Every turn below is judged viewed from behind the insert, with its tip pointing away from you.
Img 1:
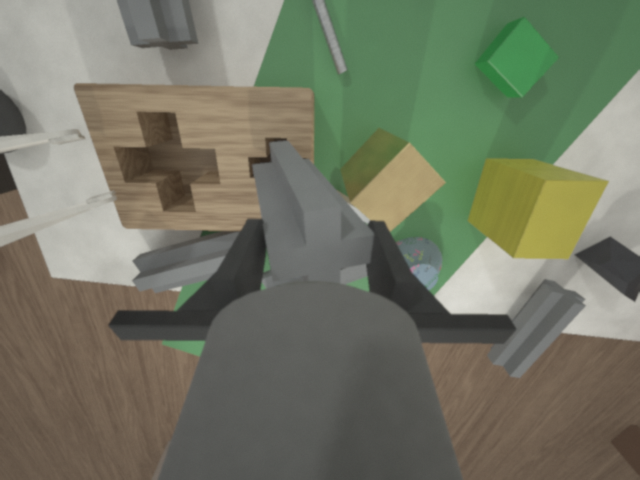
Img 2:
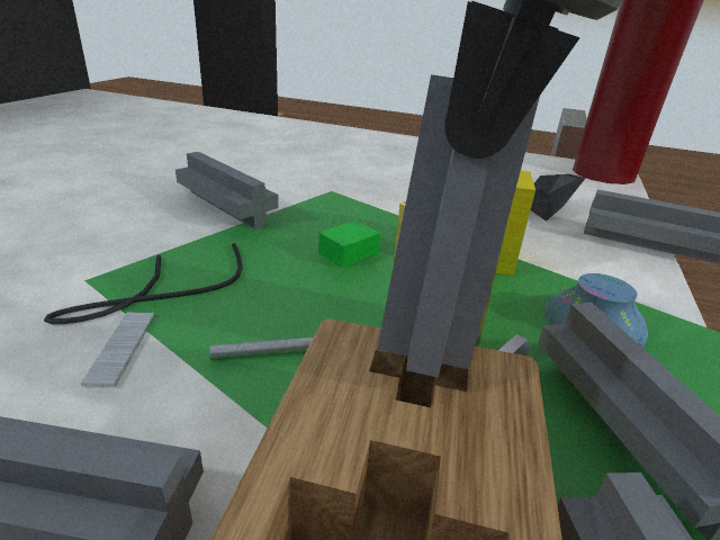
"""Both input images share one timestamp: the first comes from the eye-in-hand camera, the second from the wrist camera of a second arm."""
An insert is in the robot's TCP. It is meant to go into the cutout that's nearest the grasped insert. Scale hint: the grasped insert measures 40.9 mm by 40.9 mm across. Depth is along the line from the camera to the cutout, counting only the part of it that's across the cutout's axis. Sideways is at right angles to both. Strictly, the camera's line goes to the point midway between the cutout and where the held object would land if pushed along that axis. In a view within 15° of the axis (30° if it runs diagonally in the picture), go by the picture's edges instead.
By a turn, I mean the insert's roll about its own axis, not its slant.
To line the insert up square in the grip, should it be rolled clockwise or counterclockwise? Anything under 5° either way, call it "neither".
neither
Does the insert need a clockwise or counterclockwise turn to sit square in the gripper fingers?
Clockwise
